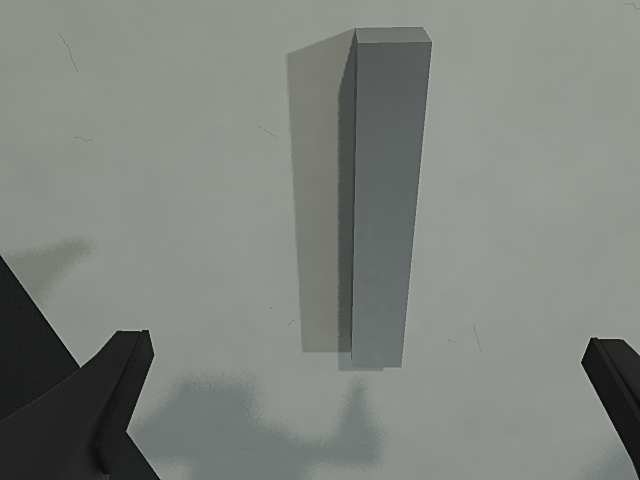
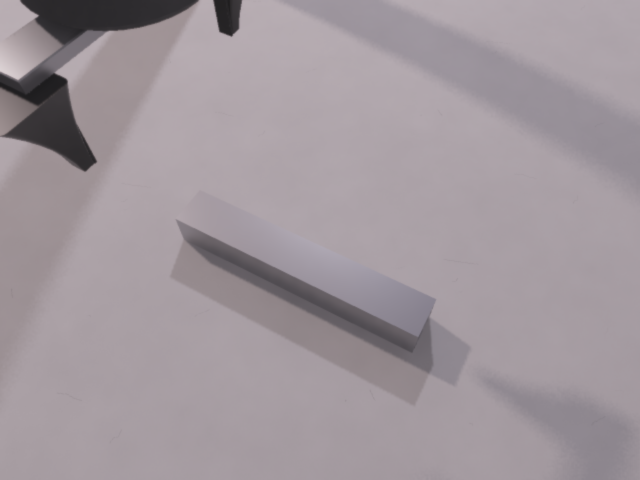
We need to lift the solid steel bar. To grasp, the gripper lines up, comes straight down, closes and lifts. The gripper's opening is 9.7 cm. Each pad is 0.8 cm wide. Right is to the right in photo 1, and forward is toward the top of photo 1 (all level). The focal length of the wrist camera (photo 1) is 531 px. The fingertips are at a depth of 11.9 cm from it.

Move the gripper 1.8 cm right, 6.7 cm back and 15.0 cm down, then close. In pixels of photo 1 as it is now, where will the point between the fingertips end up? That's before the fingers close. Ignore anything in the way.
(379, 230)

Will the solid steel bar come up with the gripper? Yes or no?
Yes

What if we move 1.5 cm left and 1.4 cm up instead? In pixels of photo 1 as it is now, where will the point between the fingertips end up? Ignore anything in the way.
(298, 396)

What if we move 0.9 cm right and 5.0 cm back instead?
(391, 476)

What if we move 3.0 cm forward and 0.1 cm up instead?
(375, 237)

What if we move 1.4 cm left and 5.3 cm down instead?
(312, 219)

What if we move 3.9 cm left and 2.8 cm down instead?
(216, 268)

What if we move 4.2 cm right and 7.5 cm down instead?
(477, 187)

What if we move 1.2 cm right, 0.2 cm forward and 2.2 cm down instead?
(409, 277)
